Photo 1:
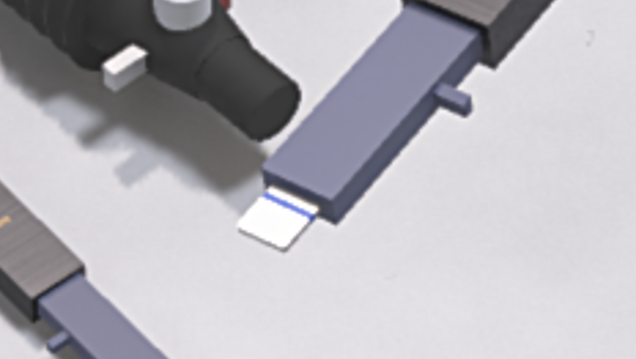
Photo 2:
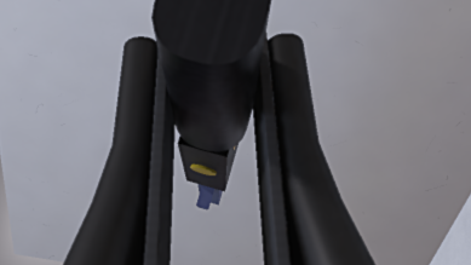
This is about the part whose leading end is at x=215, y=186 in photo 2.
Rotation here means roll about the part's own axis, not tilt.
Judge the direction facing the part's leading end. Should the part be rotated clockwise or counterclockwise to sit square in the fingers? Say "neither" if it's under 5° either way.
Clockwise
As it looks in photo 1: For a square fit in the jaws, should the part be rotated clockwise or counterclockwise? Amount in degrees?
Clockwise, 17°
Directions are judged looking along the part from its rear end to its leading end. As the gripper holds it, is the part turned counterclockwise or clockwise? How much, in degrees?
Clockwise, 17°
